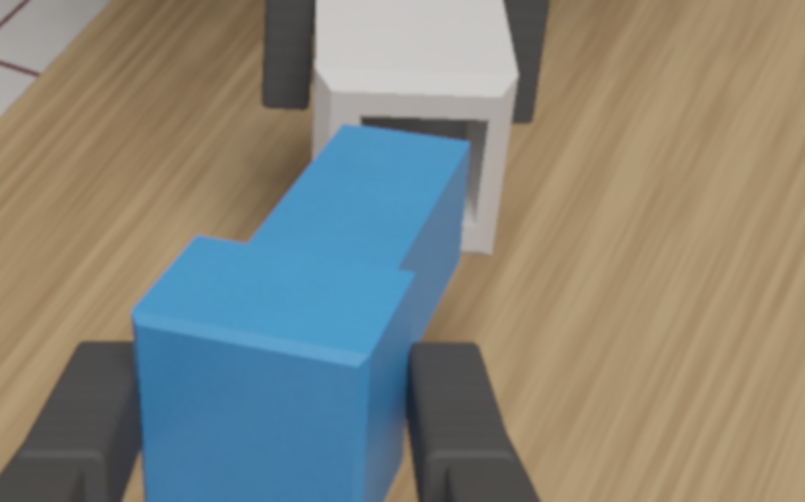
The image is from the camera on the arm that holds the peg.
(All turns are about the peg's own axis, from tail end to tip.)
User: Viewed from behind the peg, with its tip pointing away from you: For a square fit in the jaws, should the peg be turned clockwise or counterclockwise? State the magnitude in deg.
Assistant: Counterclockwise, 1°
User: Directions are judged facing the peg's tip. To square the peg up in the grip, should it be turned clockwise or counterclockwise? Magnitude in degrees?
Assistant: Clockwise, 1°
